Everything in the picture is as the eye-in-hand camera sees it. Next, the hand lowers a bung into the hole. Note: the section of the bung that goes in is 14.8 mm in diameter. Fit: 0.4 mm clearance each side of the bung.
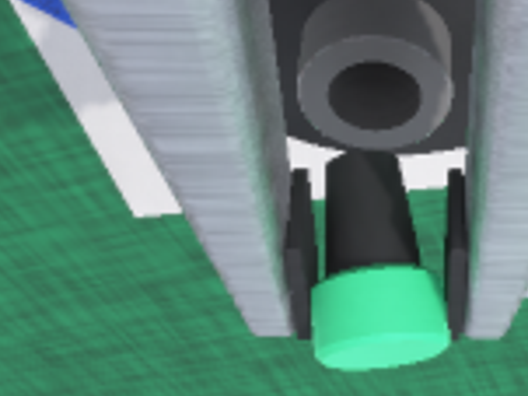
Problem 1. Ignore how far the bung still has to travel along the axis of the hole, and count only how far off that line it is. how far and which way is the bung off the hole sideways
1.6 mm left
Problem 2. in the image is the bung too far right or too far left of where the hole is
too far left
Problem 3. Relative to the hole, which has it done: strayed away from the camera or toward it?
away
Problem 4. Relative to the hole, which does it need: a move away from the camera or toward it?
toward
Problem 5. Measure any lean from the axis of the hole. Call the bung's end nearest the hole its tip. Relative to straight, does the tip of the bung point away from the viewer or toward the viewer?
toward
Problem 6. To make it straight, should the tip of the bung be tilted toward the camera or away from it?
The tip should be tilted 20° away from the camera.
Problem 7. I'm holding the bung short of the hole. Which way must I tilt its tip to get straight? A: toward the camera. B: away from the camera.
B
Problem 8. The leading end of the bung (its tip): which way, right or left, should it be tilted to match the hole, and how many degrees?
Right, 8°
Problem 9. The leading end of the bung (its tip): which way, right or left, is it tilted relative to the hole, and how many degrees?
Left, 8°
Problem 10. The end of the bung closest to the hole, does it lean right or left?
It leans left.
